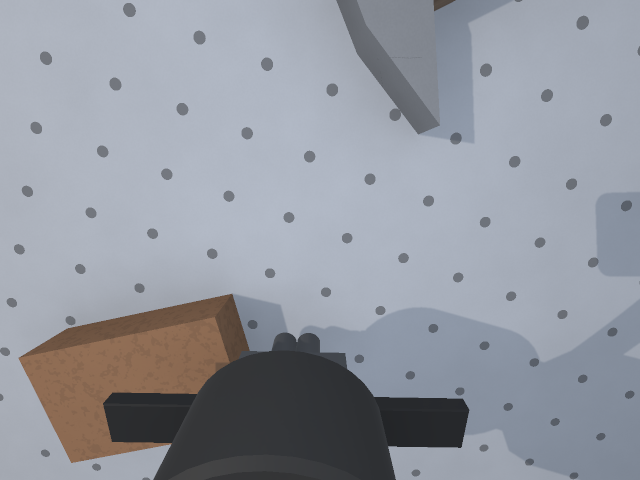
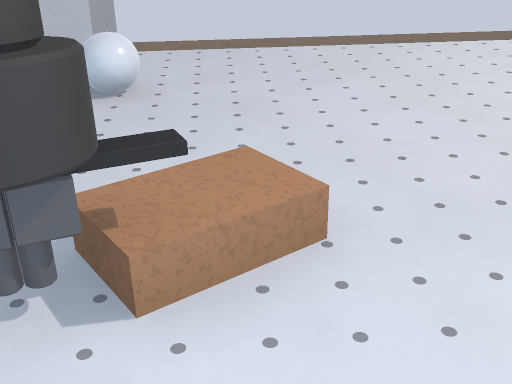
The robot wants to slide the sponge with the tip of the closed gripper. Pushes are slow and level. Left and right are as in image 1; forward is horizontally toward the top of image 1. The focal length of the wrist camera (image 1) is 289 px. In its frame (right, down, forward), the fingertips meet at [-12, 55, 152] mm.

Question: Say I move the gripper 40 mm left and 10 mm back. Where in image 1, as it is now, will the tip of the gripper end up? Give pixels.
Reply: [221, 361]

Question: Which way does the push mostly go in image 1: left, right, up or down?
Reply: left

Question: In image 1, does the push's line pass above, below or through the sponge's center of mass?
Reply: Through it

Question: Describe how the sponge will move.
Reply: It slides along with almost no turn.

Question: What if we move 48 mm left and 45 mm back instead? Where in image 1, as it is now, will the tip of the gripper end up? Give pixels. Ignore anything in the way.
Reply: [212, 415]

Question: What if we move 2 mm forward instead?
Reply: [297, 339]

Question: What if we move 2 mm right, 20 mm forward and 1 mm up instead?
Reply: [300, 309]

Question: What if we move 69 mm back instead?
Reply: [299, 450]
